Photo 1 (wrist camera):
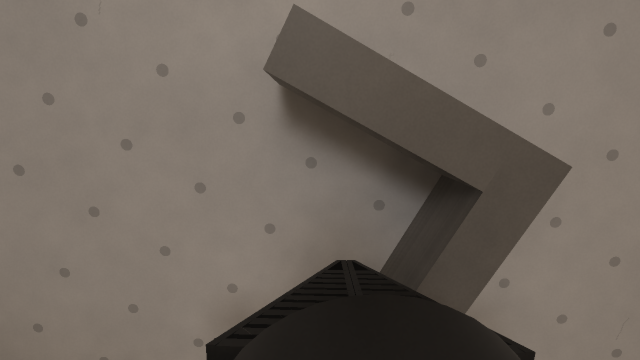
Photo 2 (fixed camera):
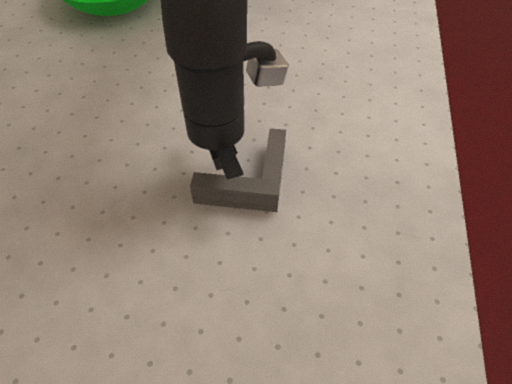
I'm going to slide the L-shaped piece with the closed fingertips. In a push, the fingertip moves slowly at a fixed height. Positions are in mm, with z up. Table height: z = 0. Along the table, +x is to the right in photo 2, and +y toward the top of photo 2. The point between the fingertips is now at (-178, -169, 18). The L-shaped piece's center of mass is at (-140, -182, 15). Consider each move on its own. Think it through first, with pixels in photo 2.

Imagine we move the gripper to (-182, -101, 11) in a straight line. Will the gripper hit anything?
Path of the gripper's tip: (219, 167) to (220, 129)
Height above the table: 18 mm to 11 mm
Nothing is in the way.
Answer: No

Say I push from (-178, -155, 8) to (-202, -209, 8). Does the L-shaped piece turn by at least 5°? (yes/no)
Center of mass: (253, 178)
Path: (221, 164) to (196, 201)
Looking along the push, its line passes 45 mm right of the center of mass.
Pushing on the right turns it counterclockwise.
Answer: yes
